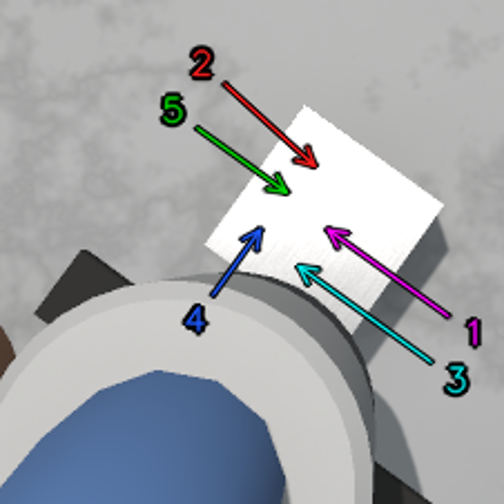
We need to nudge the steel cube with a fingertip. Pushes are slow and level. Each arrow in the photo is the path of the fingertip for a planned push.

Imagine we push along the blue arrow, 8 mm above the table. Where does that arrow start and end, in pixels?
From (213, 295) to (260, 230)

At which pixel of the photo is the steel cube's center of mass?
(329, 226)

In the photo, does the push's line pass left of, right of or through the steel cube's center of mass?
Left of it

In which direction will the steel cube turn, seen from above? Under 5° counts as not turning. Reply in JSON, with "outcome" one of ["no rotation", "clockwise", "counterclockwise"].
{"outcome": "clockwise"}
